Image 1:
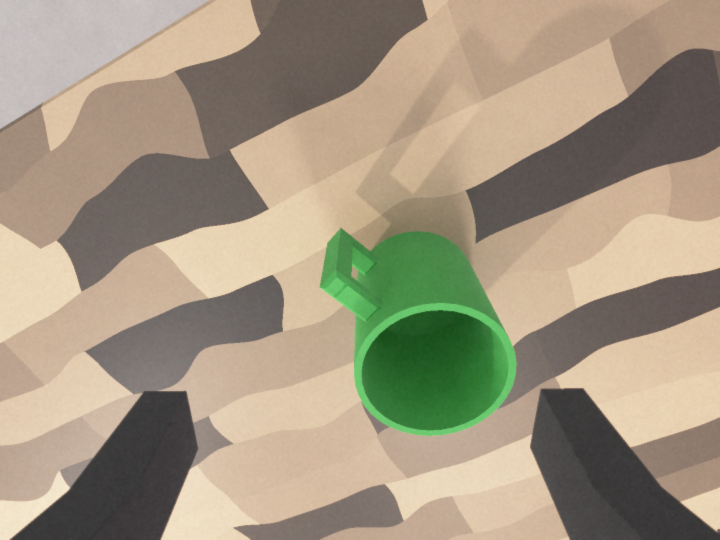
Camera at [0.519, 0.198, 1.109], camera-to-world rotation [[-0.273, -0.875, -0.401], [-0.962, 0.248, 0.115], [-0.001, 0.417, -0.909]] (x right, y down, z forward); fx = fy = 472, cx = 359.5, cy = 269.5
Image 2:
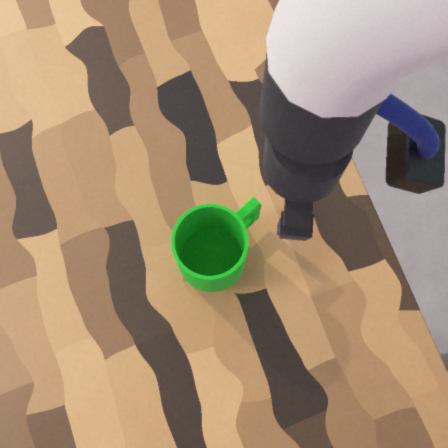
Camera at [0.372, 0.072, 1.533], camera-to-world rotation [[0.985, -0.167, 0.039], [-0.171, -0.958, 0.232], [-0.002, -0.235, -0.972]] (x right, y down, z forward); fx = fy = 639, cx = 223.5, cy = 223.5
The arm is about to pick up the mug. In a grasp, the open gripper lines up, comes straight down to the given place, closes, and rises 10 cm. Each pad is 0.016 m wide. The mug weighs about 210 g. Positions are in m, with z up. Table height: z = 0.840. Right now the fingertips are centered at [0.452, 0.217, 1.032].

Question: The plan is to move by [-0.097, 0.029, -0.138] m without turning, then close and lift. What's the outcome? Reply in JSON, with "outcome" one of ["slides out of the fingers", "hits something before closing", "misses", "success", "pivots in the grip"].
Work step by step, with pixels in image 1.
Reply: Open fingertips: [294, 386] and [421, 385]
Their height above the table: 0.054 m
Way in: a finger hits the mug at [441, 434].
Answer: {"outcome": "hits something before closing"}

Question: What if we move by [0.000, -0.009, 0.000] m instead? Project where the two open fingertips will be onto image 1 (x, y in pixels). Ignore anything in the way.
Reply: [232, 412] and [578, 409]

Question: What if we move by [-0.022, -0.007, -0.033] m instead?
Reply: [282, 392] and [530, 391]

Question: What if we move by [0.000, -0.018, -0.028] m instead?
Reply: [290, 331] and [568, 329]

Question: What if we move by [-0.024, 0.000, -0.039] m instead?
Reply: [266, 389] and [501, 387]

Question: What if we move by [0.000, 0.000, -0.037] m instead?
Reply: [234, 329] and [491, 327]

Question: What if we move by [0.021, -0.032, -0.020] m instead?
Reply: [313, 259] and [636, 256]

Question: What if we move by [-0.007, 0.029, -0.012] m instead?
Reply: [113, 431] and [404, 429]
